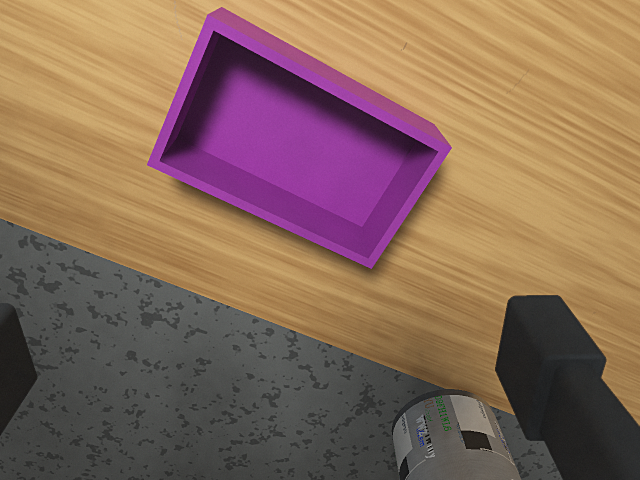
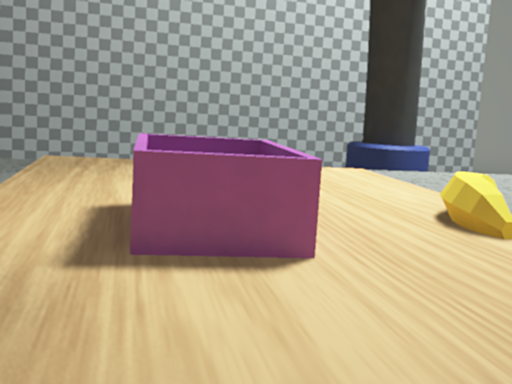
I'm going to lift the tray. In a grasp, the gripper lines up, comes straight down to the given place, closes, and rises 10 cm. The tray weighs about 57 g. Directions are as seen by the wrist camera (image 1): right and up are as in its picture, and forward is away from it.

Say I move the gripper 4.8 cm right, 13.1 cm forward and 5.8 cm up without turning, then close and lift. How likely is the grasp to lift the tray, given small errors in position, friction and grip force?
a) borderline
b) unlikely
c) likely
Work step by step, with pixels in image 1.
Open fingertips: (296, 155) and (508, 152)
Their height above the table: 1.7 cm
Way in: clear.
The fingers overlap it by 1.9 cm from their tips.
Width at the pads: 1.2 cm
Once gripped, the pads press on it head-on.
Weight: about 57 g
Center of mass: (299, 140), 5.6 cm horizontally from the middle of where it's gripped
The pads can hold that.
Answer: c
